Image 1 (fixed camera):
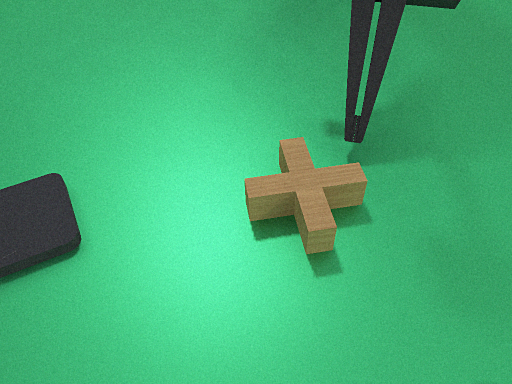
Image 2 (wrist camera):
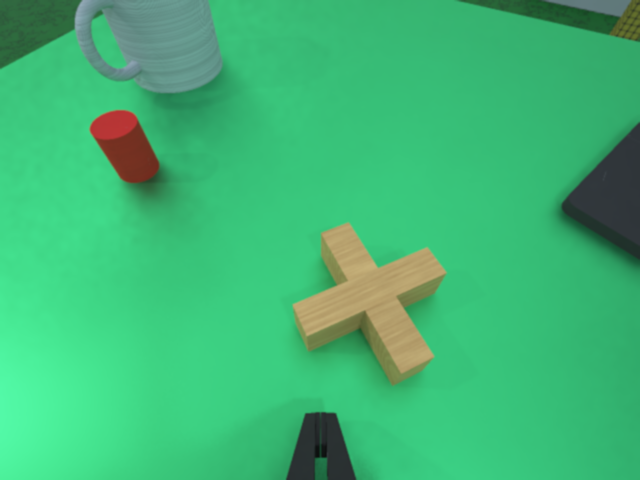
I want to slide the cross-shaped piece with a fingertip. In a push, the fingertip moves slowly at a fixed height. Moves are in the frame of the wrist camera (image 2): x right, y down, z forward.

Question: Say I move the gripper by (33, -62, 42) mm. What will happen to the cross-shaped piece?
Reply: It slides along with almost no turn.

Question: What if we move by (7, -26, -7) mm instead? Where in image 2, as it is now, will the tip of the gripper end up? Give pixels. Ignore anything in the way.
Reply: (335, 366)

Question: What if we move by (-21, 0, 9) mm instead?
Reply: (276, 408)

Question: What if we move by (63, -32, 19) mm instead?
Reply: (443, 336)

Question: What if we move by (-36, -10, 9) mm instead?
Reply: (245, 389)

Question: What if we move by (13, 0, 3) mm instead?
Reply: (348, 415)
